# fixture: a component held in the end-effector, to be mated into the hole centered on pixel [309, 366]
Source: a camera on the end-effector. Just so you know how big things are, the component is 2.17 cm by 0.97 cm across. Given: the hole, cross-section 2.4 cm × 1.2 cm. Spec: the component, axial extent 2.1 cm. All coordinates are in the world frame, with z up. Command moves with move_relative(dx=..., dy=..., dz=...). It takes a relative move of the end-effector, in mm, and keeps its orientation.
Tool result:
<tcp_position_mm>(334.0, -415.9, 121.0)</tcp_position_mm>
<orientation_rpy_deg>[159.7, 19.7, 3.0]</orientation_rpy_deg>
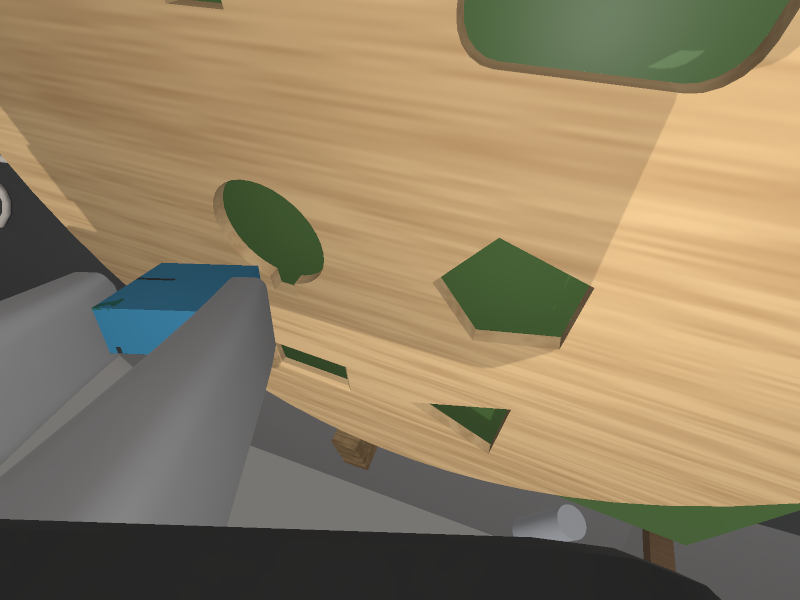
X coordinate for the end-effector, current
334.0 mm
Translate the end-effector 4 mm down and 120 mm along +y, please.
move_relative(dx=0.0, dy=120.0, dz=-4.0)
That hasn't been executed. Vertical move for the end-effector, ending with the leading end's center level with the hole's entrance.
move_relative(dx=0.0, dy=0.0, dz=-6.3)
